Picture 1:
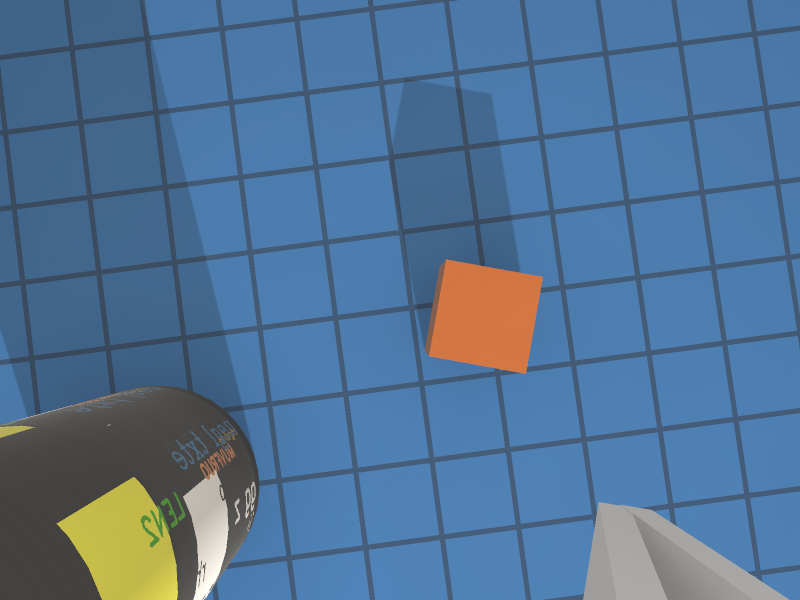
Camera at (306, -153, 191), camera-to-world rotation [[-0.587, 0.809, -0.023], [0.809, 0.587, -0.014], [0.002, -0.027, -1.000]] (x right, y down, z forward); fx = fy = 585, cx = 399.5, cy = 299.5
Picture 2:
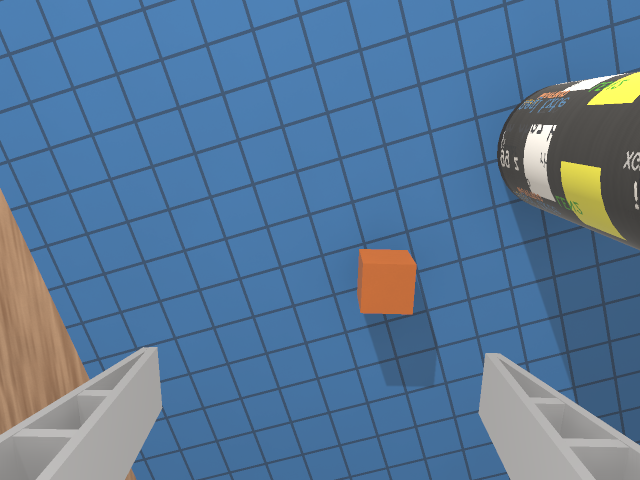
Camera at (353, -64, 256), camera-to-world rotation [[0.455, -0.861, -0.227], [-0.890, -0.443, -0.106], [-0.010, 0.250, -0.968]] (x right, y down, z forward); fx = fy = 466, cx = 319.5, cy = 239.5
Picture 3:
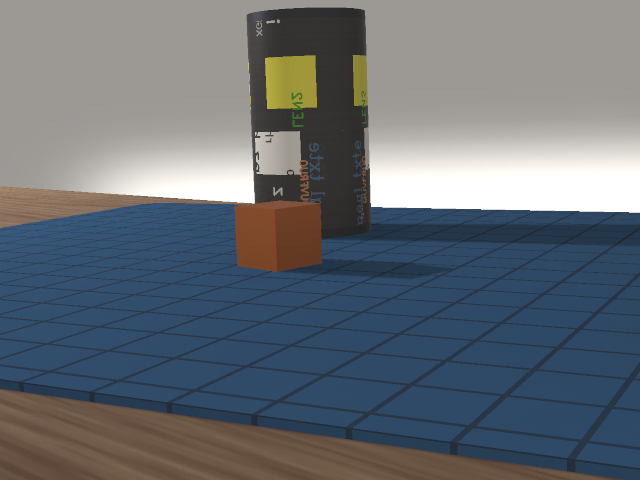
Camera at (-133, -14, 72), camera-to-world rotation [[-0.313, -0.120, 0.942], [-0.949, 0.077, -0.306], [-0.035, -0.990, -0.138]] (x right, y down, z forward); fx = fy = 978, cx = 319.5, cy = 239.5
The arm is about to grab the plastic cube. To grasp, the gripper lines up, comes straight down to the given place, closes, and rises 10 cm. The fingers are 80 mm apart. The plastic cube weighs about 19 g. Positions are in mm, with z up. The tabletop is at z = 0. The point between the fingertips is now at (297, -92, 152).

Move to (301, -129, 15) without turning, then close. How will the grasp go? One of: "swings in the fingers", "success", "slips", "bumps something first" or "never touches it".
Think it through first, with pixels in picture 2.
Open fingertips: (313, 263) and (461, 266)
Their height above the table: 15 mm
Way in: clear.
The fingers overlap it by 13 mm from their tips.
Width at the pads: 26 mm
Once gripped, the pads press on it head-on.
Weight: about 19 g
Center of mass: (384, 280), 9 mm horizontally from the middle of where it's gripped
The pads can hold that.
Answer: success

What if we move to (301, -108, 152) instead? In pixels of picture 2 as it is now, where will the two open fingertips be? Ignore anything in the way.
(226, 391) and (546, 397)

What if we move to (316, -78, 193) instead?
(30, 387) and (560, 396)
